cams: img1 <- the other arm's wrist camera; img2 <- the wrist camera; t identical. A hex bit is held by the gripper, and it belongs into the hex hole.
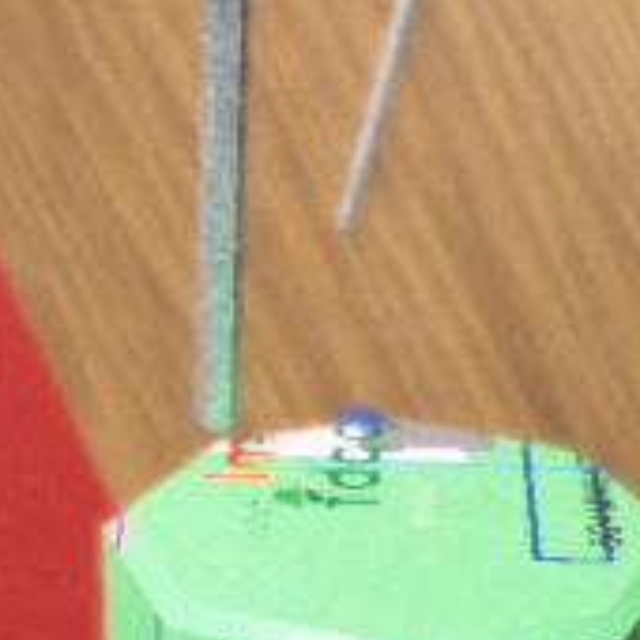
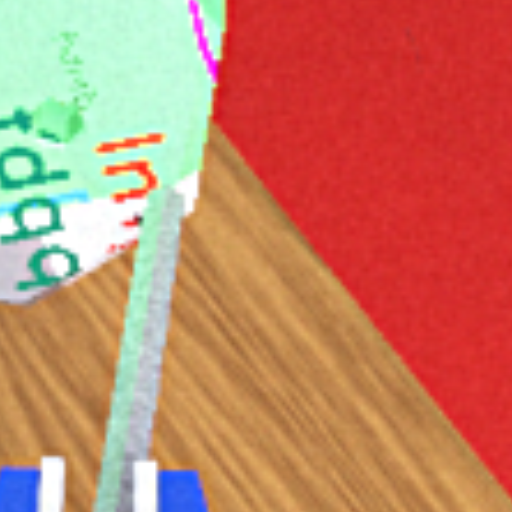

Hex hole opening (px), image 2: (56, 124)
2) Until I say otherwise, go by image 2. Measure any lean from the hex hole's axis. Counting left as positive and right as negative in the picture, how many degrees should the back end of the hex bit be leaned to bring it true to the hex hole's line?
-3°
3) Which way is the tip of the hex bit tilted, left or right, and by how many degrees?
Right, 3 degrees
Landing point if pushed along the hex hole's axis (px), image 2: (166, 180)
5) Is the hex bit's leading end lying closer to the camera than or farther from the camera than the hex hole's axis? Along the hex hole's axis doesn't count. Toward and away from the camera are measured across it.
Farther
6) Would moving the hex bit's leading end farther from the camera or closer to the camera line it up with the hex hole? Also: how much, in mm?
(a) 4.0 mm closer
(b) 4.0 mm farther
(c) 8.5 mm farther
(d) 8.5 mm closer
a
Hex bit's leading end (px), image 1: (216, 423)
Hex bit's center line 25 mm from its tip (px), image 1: (223, 91)
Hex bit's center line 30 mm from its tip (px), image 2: (126, 456)
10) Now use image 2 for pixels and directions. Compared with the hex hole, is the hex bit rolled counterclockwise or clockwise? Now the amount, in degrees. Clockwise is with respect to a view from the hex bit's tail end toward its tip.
Unclear from this view: somewhere between 36 degrees clockwise and 6 degrees clockwise. I'd look again from closer, or from another side.
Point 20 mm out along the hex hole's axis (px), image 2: (35, 290)
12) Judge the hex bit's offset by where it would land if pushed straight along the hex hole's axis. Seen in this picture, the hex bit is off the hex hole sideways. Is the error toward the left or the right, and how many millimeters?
Toward the right, 8.5 mm
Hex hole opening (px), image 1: (299, 494)
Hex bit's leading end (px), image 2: (165, 200)
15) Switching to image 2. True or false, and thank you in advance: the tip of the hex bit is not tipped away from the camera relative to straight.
False
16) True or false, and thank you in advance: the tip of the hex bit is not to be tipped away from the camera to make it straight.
True
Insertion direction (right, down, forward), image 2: [0.03, -0.59, 0.81]
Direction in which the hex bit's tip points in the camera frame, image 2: [0.08, -0.56, 0.83]
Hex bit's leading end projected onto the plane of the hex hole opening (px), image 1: (216, 455)
